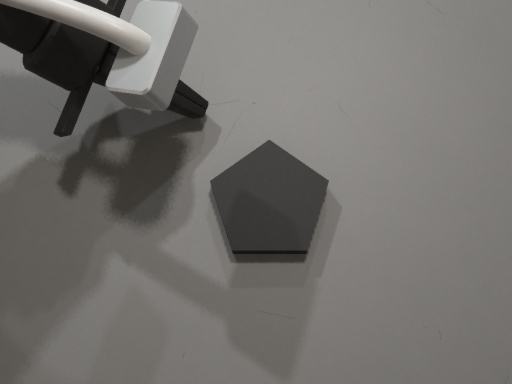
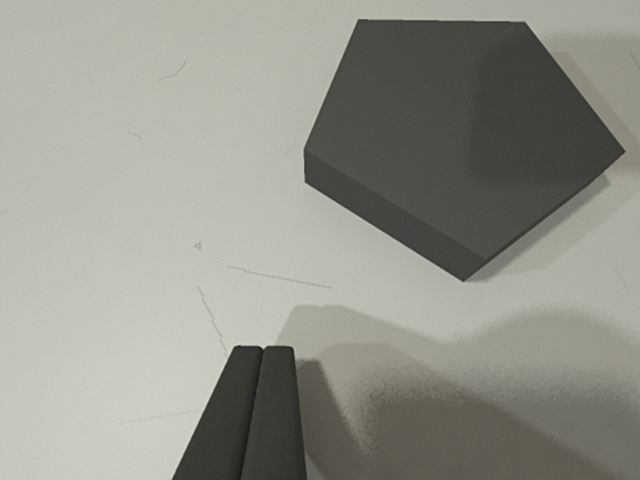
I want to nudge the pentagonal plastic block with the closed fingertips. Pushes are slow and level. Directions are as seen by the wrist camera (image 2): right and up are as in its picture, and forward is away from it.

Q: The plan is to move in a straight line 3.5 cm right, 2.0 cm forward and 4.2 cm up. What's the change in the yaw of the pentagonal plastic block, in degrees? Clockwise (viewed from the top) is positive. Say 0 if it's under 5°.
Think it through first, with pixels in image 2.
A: The push goes from (265, 369) to (411, 183).
In image 2, it goes mostly up.
The center of mass is at (449, 128).
The push's line passes through the center of mass.
Pushing up, through the center of mass, slides it with almost no turn.
Answer: 0
